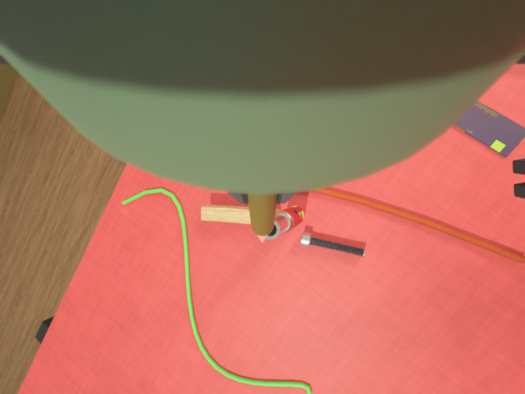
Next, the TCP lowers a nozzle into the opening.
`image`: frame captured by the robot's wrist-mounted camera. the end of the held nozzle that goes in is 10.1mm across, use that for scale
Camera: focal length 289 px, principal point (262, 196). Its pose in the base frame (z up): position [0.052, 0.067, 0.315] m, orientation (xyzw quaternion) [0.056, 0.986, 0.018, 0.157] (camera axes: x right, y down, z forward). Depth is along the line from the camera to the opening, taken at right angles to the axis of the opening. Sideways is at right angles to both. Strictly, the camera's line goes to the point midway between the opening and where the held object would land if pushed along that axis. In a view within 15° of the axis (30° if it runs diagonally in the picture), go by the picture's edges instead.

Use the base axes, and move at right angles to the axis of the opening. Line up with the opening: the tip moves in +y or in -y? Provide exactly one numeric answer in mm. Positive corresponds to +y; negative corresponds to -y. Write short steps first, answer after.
Move down in the image ≈ -4.5 mm, along [-0.43, 0.90, 0.00]
Move away from the camera ≈ 3.0 mm, along [0.90, 0.43, 0.00]
y: -4.5 × 0.9 + 3.0 × 0.43 = -2.8 mm
Final answer: -2.8
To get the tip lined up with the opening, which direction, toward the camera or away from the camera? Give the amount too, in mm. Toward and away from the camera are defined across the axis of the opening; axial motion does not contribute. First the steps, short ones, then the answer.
Tip at (262, 241), opening at (269, 229)
Gap along the axis ≈ 34.0 mm
Pushed straight in, it lands at (275, 232)
Its miss has a component of 3.6 px toward the camera
Scale that way ≈ 1.22 px/mm
Offset = 3.6 / 1.22 = 3.0 mm
Final answer: Away, 3.0 mm
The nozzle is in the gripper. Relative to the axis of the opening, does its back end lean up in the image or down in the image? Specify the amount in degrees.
Up, 12°
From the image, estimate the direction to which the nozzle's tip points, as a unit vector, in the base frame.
[0.33, 0.39, -0.86]
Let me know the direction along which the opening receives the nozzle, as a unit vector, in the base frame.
[0.00, 0.00, -1.00]
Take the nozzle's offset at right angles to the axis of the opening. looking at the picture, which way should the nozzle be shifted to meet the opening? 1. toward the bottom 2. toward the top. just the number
2
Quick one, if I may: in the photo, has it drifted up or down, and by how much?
Down, 4.5 mm
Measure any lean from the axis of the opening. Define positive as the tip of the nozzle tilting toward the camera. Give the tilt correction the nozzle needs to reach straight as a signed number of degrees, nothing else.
28
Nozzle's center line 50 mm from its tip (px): (262, 217)
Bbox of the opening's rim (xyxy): [263, 222, 276, 236]
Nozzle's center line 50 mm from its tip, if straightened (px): (231, 260)
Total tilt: 31°
